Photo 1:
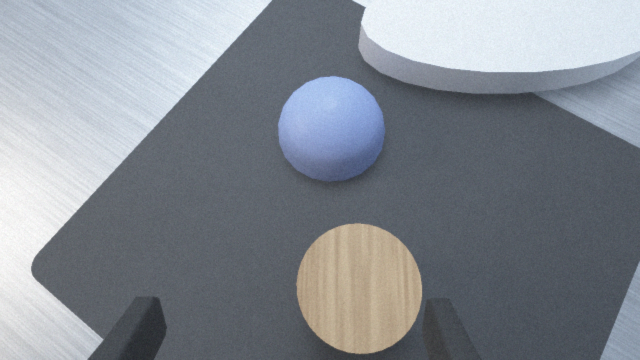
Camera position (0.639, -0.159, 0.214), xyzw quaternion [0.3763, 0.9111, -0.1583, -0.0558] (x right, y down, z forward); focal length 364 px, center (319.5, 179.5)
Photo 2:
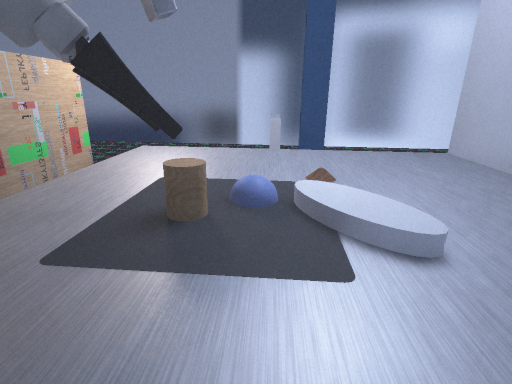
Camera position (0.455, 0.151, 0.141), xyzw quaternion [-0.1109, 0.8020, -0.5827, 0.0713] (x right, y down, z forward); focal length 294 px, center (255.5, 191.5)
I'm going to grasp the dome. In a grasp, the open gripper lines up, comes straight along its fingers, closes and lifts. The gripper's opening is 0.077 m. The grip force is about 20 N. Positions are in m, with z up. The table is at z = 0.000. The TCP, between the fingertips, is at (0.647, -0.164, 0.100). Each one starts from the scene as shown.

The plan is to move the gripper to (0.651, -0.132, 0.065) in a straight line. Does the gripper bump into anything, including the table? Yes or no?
No

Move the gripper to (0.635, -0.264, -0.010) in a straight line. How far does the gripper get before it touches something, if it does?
About 0.042 m

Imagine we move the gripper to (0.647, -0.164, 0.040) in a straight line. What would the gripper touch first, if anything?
The cylinder
